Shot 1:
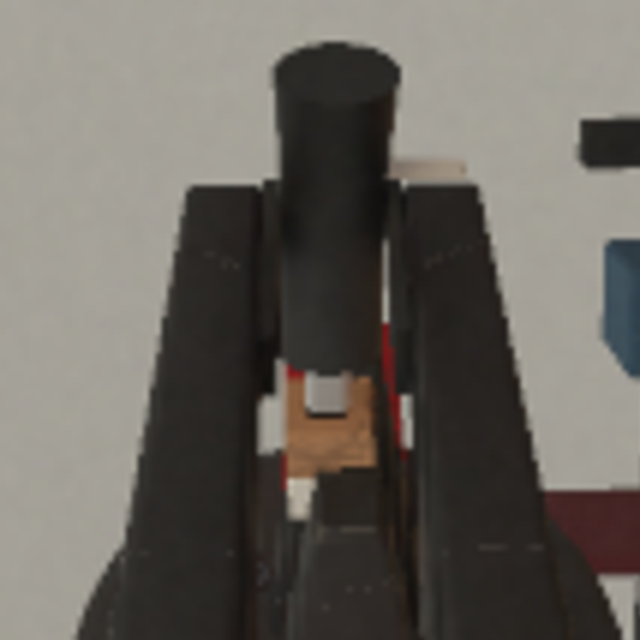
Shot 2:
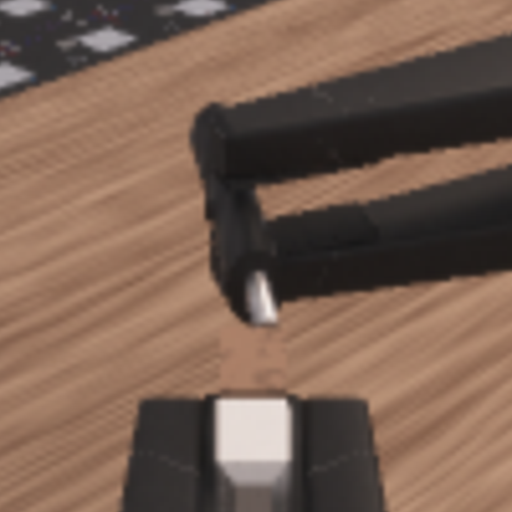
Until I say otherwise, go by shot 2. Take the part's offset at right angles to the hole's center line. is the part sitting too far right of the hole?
yes

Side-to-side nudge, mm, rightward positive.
-1.7 mm

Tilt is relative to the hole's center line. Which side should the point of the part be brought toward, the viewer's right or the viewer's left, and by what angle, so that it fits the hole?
The viewer's left, 8°

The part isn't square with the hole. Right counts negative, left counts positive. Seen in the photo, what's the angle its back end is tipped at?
8°
